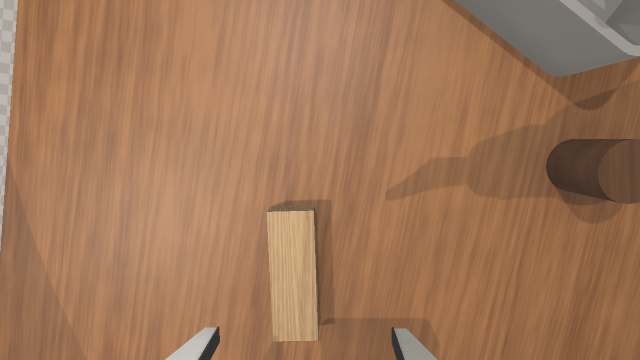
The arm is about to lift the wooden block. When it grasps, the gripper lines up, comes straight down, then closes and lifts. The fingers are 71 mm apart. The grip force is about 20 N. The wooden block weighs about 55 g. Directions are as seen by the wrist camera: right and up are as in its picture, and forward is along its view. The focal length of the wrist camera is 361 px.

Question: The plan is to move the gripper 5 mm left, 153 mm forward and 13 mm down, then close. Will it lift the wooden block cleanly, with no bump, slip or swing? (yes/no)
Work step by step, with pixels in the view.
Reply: Open fingertips: (264, 272) and (349, 272)
Their height above the table: 8 mm
Way in: clear.
The fingers overlap it by 16 mm from their tips.
Width at the pads: 36 mm
Once gripped, the pads press on it head-on.
Weight: about 55 g
Center of mass: (294, 272), 2 mm horizontally from the middle of where it's gripped
The pads can hold that.
Answer: yes
